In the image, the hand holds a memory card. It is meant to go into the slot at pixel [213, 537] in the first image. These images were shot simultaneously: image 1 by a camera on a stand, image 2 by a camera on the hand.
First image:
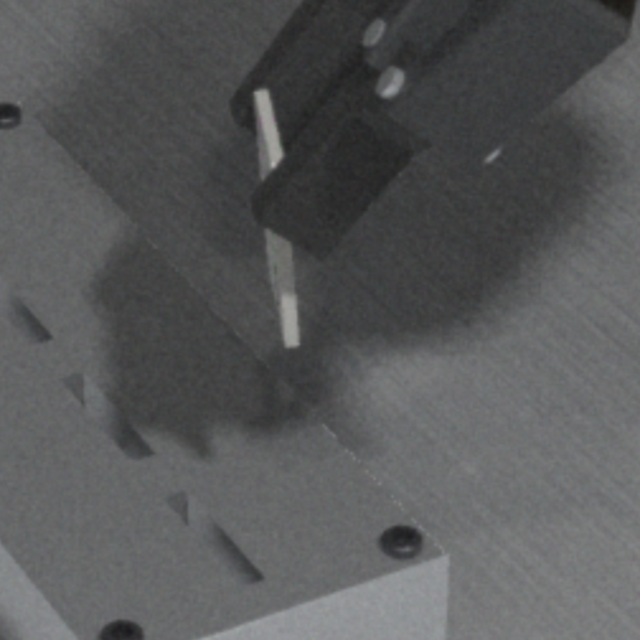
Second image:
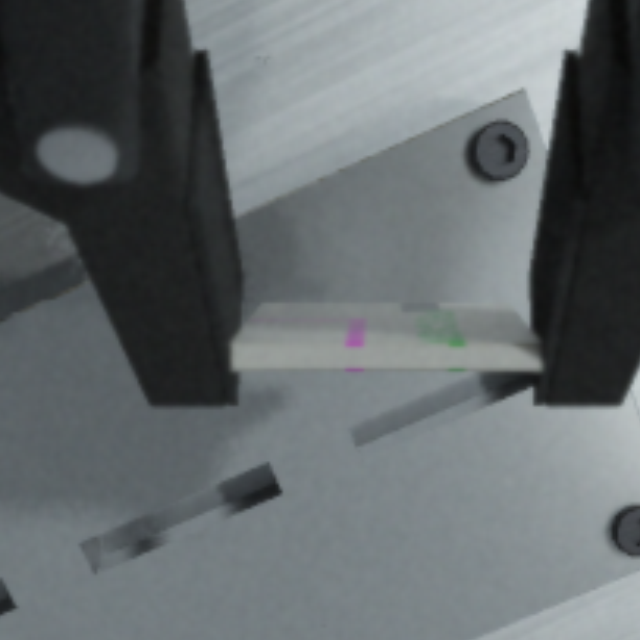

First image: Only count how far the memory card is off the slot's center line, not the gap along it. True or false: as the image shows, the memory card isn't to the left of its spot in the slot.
True
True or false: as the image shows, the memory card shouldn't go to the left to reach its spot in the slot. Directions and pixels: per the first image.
False
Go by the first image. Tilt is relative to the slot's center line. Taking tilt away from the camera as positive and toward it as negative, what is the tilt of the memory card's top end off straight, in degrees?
+3°
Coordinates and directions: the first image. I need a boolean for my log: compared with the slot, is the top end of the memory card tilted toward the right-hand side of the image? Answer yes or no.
no
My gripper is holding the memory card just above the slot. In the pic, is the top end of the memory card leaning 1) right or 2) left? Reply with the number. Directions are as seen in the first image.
2
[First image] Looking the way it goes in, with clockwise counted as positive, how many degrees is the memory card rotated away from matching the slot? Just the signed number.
+23
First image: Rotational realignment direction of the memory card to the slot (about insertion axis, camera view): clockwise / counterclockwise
counterclockwise
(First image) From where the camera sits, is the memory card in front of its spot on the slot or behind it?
behind
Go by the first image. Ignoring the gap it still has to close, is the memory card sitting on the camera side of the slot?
No
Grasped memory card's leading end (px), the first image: [283, 307]
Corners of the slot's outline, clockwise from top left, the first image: [162, 497], [187, 489], [266, 579], [241, 587]
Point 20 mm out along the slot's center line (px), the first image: [213, 436]
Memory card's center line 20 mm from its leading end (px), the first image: [274, 195]
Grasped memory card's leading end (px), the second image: [385, 312]
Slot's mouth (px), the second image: [451, 402]
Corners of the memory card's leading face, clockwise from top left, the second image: [263, 301], [508, 301], [507, 323], [263, 323]
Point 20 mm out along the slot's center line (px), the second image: [471, 419]
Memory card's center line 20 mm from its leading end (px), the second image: [385, 338]
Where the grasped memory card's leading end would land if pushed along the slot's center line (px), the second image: [365, 302]
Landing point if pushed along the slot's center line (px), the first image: [281, 492]
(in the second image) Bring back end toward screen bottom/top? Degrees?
Toward screen top, 4°
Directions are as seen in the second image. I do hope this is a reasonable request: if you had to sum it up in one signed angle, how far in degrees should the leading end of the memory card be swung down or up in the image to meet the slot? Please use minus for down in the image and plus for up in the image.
-4°
